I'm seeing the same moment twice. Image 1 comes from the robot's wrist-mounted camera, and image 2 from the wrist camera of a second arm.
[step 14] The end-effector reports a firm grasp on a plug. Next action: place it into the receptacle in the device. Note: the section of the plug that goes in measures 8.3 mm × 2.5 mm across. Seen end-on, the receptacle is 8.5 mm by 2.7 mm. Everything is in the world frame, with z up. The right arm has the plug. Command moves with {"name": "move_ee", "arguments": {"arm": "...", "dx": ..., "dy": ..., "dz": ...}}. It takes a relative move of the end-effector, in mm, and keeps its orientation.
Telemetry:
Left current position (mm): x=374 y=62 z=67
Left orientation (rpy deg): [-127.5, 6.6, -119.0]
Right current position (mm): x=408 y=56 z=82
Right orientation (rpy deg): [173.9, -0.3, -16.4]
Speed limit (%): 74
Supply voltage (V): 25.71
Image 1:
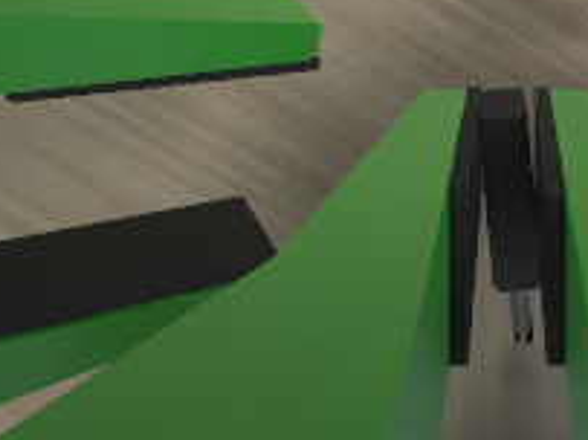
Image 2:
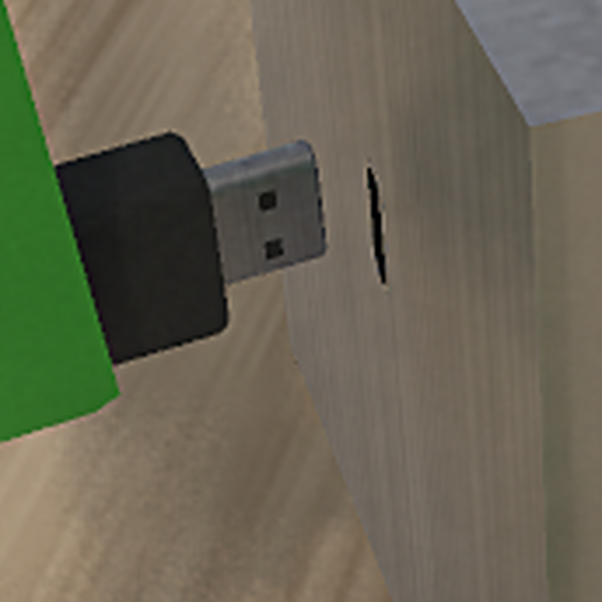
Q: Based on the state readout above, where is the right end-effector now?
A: x=408 y=56 z=82
